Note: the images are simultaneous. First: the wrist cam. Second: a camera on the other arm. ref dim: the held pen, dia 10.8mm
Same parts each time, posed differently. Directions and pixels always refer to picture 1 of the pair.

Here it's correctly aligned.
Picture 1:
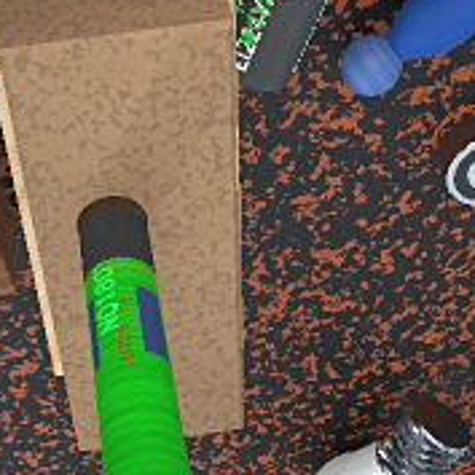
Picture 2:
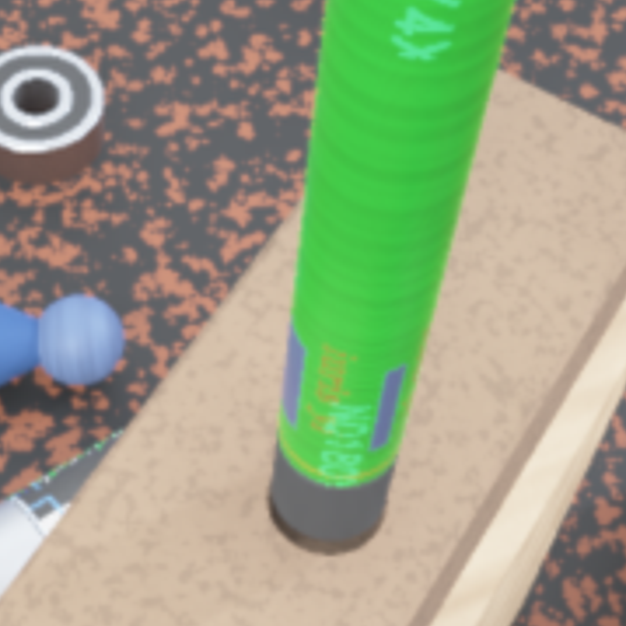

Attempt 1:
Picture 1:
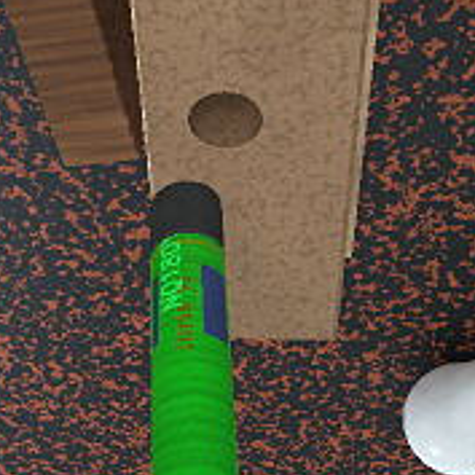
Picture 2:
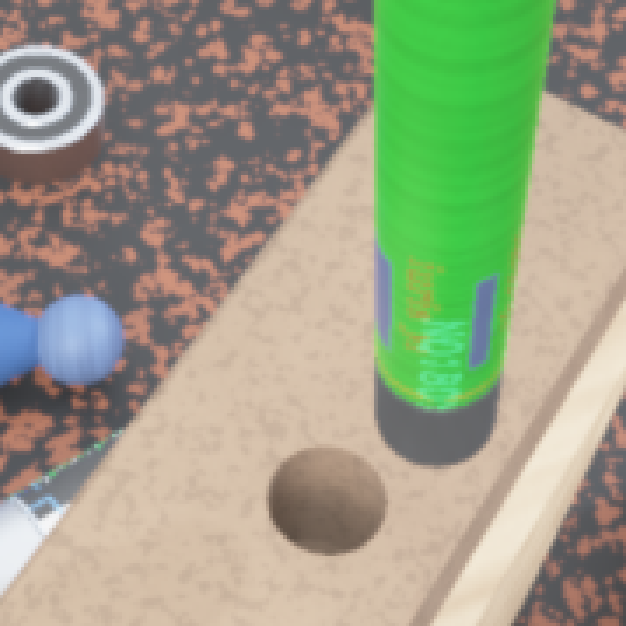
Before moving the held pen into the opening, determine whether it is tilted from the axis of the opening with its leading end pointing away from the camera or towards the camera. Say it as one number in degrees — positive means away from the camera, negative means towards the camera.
5
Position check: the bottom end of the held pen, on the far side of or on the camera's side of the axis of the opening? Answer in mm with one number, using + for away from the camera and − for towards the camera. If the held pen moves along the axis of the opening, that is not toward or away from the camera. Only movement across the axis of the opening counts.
8
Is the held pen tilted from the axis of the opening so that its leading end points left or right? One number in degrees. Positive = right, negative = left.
-4
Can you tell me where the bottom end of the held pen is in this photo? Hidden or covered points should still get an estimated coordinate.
(186, 203)
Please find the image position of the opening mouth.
(225, 120)
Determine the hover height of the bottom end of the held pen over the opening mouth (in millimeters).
10

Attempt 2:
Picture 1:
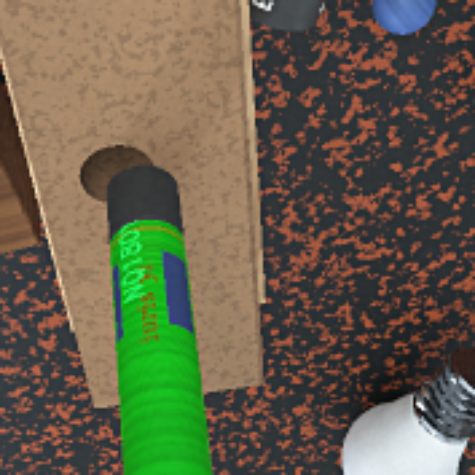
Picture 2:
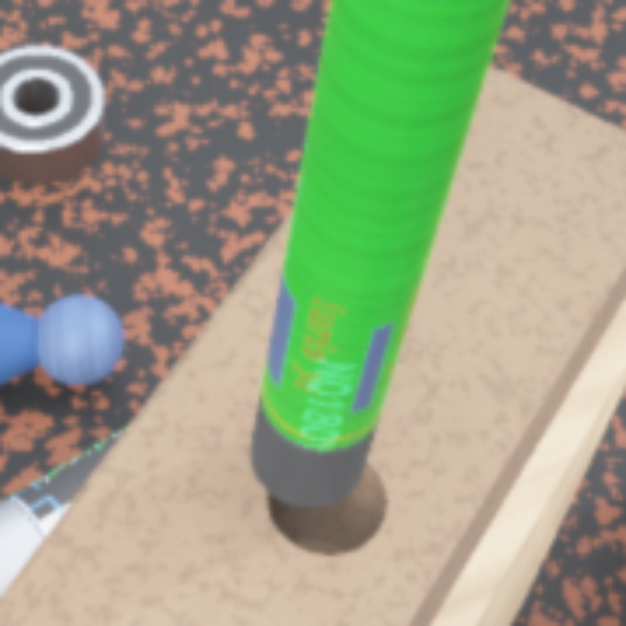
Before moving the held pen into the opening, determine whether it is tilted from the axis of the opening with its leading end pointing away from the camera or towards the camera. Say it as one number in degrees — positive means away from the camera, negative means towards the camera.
-3
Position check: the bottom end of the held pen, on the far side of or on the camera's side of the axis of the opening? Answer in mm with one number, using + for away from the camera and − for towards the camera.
1
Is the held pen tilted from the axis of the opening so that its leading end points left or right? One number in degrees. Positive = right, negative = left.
2
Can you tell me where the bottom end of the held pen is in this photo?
(141, 187)
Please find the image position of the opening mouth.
(117, 175)
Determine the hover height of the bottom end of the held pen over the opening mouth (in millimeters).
2

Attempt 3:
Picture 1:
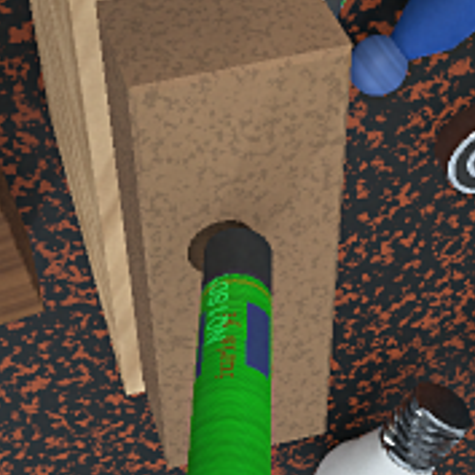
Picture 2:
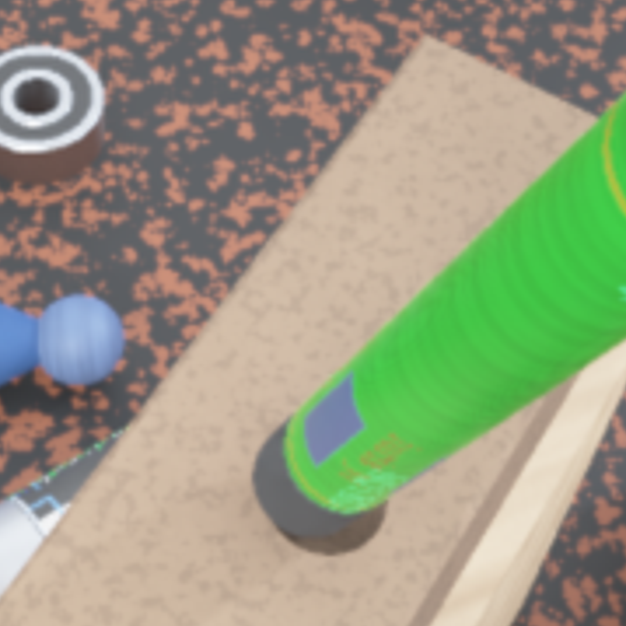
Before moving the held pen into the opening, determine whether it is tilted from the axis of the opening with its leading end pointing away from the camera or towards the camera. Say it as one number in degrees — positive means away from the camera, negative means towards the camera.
9
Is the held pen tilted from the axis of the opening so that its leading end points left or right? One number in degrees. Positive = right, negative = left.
15
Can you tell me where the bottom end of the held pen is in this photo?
(238, 251)
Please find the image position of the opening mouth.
(221, 247)
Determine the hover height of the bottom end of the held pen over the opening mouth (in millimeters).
2

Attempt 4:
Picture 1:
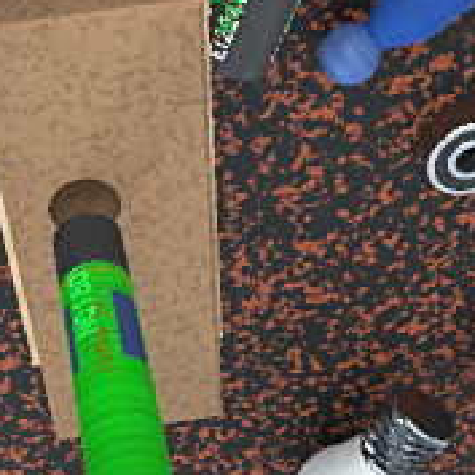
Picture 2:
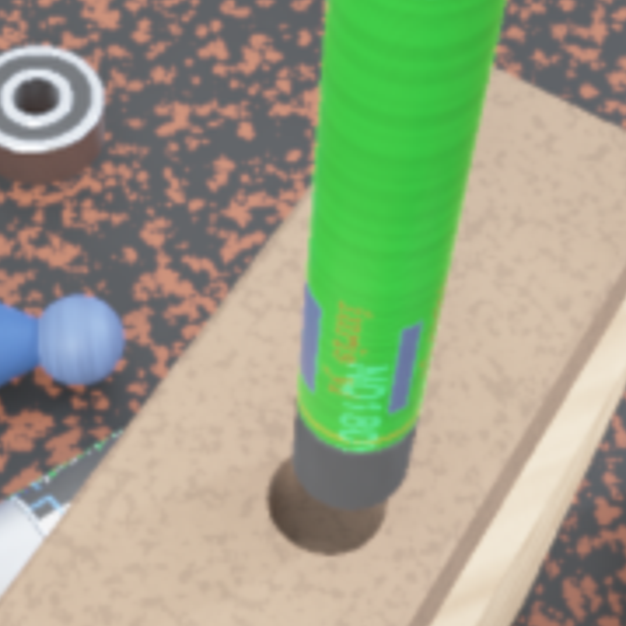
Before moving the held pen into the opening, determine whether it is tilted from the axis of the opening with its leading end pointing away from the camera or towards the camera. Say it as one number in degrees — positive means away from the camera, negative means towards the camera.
0
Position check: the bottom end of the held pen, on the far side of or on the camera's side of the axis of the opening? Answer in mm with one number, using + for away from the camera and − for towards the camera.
3
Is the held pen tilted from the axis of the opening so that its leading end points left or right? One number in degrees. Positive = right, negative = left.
-2
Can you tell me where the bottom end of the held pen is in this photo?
(86, 236)
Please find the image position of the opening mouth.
(85, 207)
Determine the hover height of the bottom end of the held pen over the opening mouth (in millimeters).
3
